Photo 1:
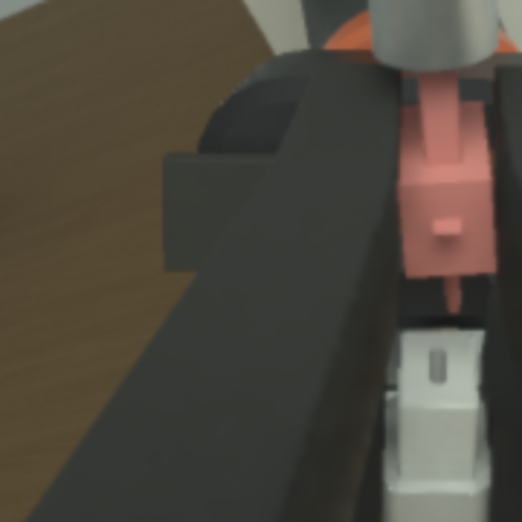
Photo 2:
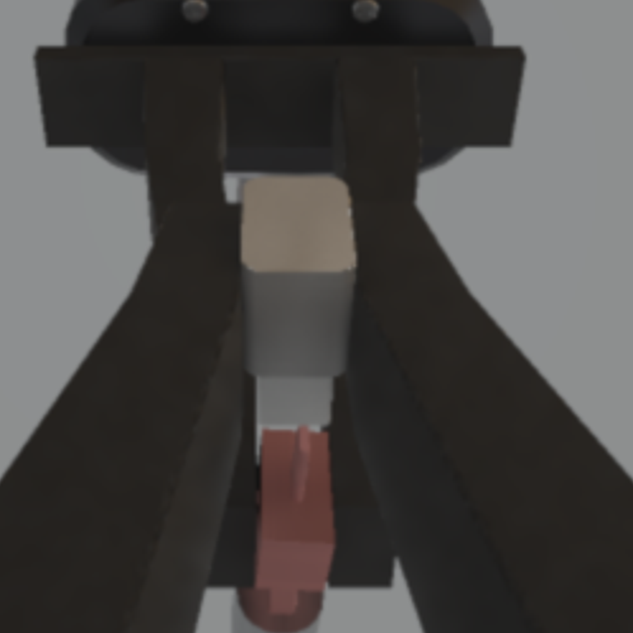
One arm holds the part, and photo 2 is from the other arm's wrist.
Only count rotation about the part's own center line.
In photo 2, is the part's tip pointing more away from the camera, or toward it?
Toward
